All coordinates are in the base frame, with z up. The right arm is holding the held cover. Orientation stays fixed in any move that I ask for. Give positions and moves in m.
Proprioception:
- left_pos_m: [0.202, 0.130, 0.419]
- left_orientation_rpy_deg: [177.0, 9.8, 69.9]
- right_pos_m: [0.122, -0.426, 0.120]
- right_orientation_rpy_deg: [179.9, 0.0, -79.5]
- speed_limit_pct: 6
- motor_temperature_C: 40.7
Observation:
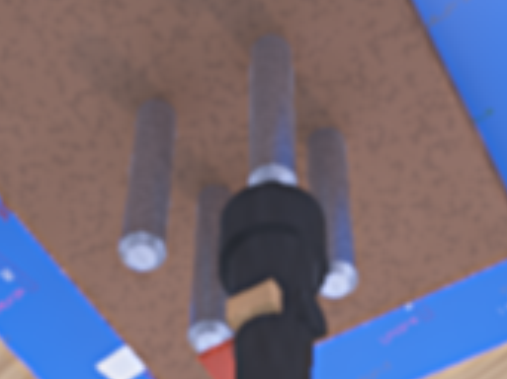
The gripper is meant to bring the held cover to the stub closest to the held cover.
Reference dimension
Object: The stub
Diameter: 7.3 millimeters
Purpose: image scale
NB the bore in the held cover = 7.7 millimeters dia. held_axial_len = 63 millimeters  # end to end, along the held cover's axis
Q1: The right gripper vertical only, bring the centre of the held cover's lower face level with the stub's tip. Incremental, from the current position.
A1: [0.000, 0.000, -0.009]
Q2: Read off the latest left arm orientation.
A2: [177.0, 9.8, 69.9]
